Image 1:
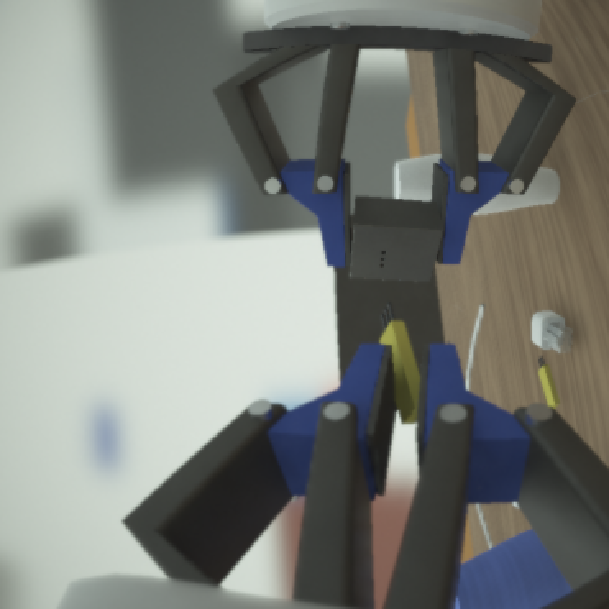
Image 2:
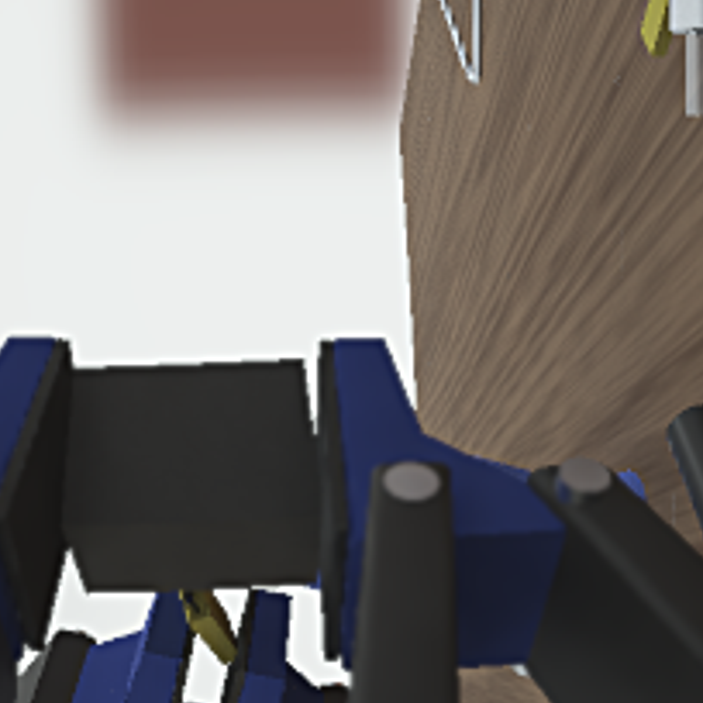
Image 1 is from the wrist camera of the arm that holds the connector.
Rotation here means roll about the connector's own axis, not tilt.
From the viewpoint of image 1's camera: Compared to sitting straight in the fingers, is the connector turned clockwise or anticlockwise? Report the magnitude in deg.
Clockwise, 28 deg

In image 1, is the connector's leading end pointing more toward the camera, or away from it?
Away

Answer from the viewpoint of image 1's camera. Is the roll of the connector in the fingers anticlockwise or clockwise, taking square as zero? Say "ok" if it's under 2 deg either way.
Clockwise

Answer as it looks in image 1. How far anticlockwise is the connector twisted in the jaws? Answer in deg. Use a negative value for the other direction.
-28
